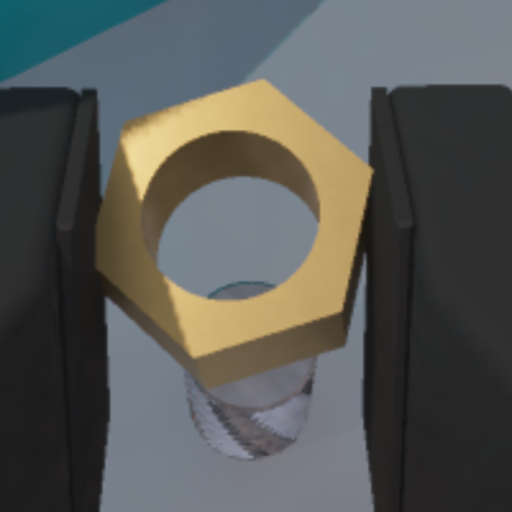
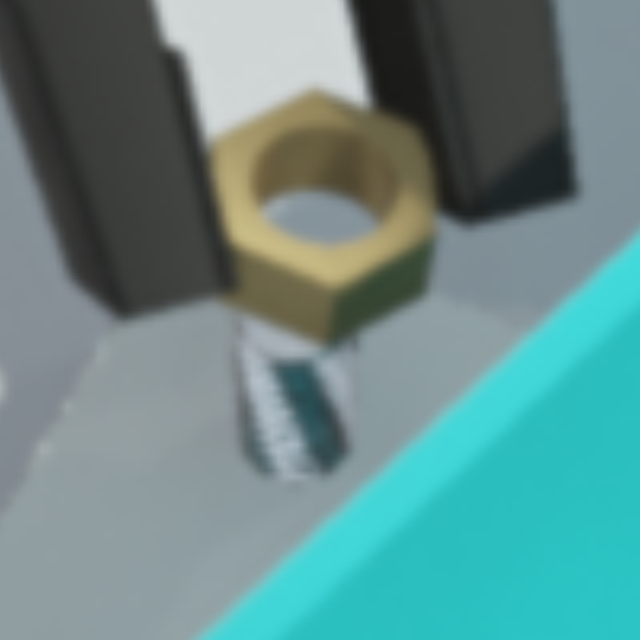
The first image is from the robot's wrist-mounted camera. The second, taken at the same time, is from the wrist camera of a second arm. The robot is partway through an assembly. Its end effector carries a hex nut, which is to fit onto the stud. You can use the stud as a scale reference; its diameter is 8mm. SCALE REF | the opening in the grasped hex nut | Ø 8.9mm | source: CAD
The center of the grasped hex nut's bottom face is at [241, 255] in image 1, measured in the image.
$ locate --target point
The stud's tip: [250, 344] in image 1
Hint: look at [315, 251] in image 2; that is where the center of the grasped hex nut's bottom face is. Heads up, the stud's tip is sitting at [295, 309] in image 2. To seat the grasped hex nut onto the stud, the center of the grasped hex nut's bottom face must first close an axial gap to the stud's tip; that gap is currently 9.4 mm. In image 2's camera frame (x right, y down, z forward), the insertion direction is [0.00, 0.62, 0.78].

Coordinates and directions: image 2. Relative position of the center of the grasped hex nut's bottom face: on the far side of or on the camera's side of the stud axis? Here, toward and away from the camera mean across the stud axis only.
camera's side
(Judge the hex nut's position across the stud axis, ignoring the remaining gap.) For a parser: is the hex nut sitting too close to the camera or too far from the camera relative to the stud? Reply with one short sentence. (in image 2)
It is too close to the camera.
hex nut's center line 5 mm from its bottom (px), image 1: [233, 225]
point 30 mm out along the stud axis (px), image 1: [254, 160]
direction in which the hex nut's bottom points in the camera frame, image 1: [0.09, 0.40, 0.91]
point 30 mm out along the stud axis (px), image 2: [294, 16]
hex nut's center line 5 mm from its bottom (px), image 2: [322, 202]
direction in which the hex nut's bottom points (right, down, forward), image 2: [-0.08, 0.64, 0.77]
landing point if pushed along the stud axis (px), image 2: [315, 337]
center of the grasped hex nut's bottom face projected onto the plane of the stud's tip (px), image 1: [241, 305]
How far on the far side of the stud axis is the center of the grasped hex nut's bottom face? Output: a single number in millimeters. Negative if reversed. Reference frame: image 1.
+2.3
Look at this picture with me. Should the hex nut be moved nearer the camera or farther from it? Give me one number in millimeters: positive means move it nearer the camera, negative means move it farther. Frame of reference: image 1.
+2.3 mm
